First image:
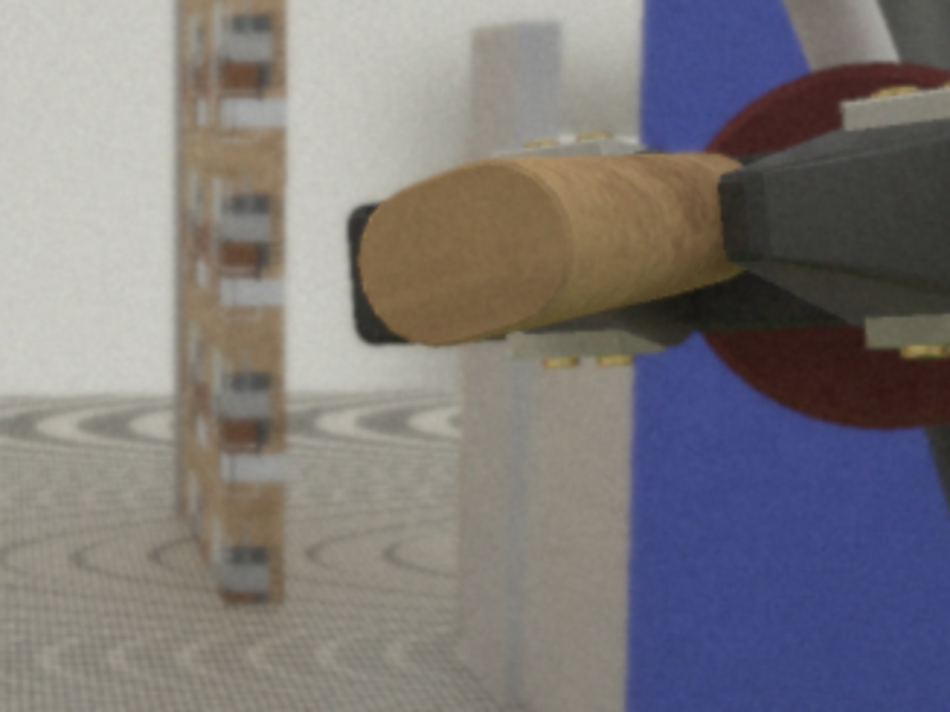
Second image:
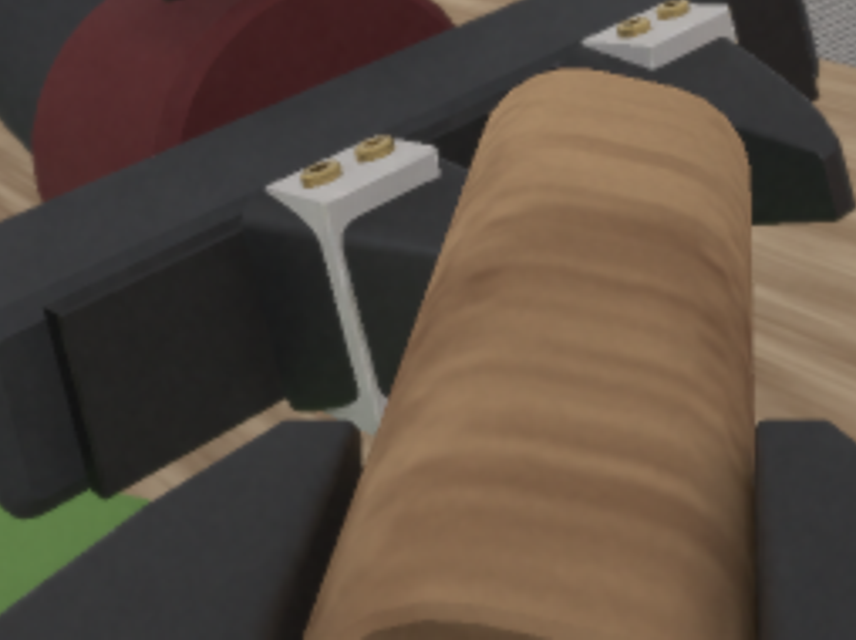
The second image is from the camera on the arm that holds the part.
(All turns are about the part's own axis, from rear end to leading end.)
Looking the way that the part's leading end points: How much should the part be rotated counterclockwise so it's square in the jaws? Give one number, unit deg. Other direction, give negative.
+13
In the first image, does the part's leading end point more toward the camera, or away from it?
toward
